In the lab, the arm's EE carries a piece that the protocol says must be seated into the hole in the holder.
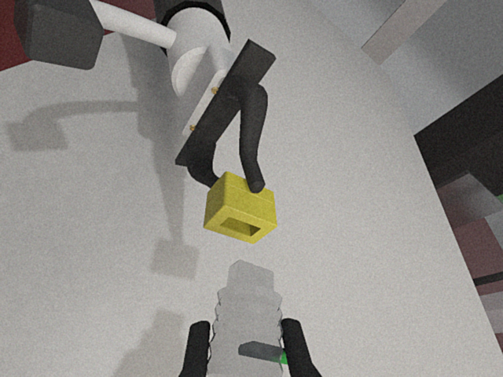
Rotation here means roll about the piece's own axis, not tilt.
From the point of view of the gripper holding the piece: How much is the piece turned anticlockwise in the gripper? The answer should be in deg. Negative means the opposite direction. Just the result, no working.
-29
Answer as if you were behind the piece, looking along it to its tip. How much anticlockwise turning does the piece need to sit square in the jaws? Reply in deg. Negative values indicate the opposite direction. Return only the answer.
29
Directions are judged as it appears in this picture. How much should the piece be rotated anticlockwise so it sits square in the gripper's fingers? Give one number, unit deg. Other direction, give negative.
29
